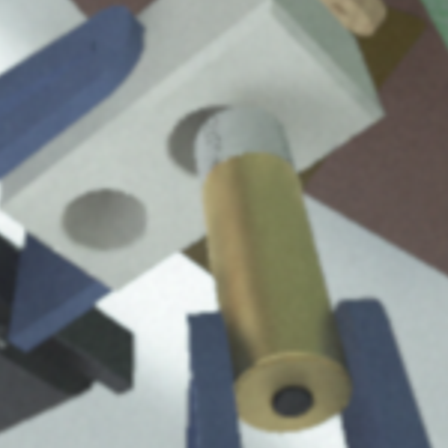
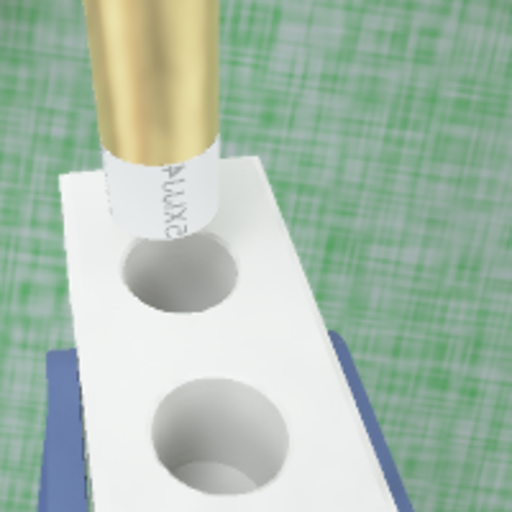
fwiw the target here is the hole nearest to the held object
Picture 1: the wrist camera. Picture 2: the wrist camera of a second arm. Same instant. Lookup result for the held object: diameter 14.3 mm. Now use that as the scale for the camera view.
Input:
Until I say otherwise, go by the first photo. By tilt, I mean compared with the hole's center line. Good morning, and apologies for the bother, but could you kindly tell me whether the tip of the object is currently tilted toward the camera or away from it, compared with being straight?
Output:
Away
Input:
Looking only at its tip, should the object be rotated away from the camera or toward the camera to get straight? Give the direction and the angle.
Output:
Toward the camera, 4°
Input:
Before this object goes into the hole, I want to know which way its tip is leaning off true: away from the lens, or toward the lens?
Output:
Away from the lens
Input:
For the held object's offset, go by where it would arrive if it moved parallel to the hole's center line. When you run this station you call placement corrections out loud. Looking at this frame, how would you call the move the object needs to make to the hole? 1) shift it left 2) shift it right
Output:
1
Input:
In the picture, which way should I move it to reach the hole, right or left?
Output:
left
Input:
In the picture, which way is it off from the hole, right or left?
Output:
right
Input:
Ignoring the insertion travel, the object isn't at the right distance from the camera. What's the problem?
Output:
It's too close to the camera.
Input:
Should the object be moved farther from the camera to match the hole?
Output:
Yes
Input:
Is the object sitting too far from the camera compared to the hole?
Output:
No
